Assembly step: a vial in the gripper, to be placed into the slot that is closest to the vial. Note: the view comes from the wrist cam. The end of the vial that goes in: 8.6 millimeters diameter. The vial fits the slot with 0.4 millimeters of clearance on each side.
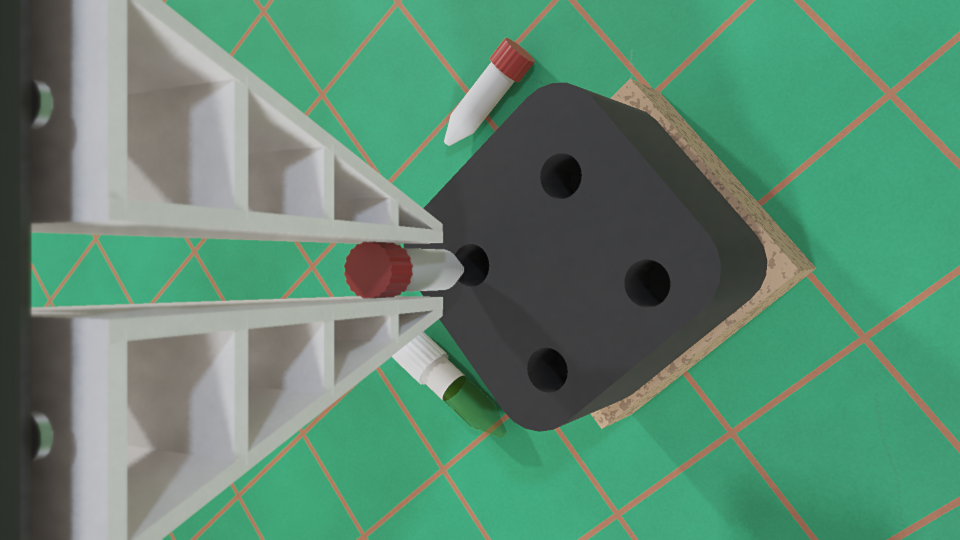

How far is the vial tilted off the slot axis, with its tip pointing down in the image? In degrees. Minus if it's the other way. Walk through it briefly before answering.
Tip at (459, 269)
30 mm back along its center line: (382, 270)
If it were straight, that would be at (376, 274)
The difference has a component of 3.9 px up in the image
At about 5.29 px/mm, that's 3.9 / 5.29 = 0.7 mm
Its back end leans asin(0.7 / 30) = 1° that way, so its tip points down in the image
So: 1

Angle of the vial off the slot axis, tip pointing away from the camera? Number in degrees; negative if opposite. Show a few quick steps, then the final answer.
If it were straight, the vial would be seen about 32° from end-on
It's seen about 29° from end-on
Its back end leans 32 - 29 = 3° toward the camera, so its tip points away from the camera
So: 3

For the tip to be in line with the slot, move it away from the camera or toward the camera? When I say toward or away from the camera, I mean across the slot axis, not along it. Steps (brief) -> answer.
Tip at (459, 269), slot at (470, 265)
Gap along the axis ≈ 1.4 mm
Pushed straight in, it lands at (463, 269)
Its miss has a component of 7.8 px away from the camera
Scale that way ≈ 3.88 px/mm
Offset = 7.8 / 3.88 = 2.0 mm
So: Toward

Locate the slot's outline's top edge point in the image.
(469, 243)

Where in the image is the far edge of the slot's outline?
(452, 266)

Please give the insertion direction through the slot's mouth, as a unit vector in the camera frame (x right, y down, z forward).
[0.51, -0.03, 0.86]

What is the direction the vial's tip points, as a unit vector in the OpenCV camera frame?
[0.47, 0.00, 0.88]
